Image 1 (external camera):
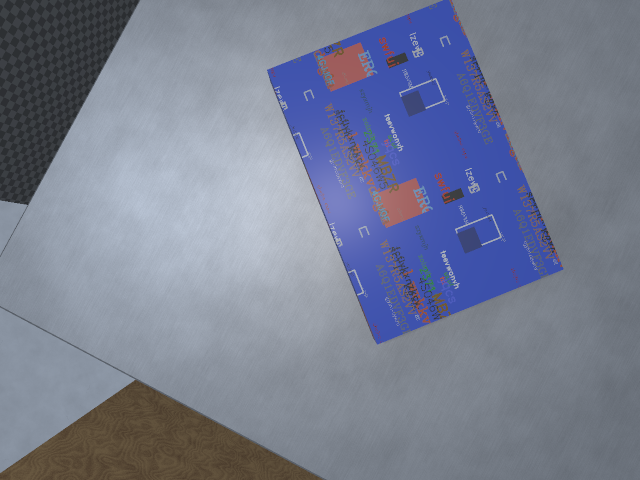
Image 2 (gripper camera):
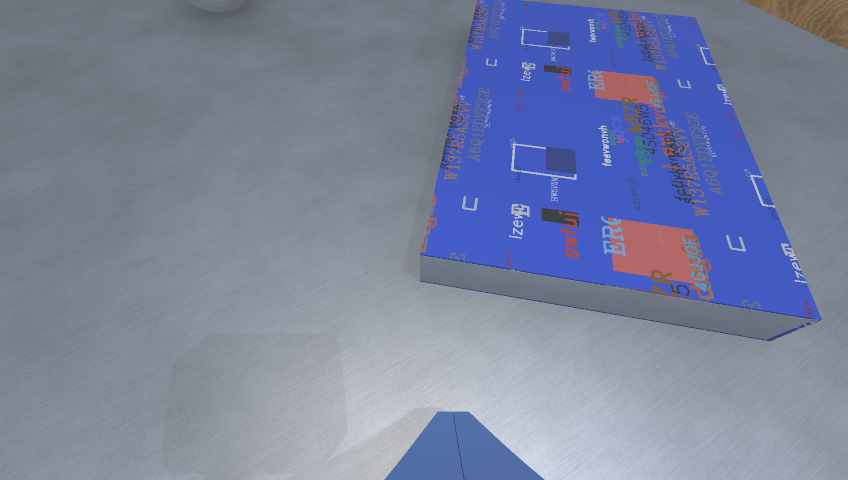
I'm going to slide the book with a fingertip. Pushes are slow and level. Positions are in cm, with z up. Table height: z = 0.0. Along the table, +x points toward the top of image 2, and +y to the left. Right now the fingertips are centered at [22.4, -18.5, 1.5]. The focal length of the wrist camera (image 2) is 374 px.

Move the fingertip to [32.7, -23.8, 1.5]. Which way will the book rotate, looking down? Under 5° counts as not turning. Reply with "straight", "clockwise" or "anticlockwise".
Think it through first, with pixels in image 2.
The push goes from [452, 427] to [556, 180].
In image 2, it goes mostly up.
The center of mass is at [585, 122]. Projected to the push's height, it's at [587, 117].
The push's line passes through the center of mass.
Pushing up, through the center of mass, slides it with almost no turn.
Answer: straight

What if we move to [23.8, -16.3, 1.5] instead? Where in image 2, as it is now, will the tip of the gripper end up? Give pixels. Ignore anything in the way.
[386, 379]
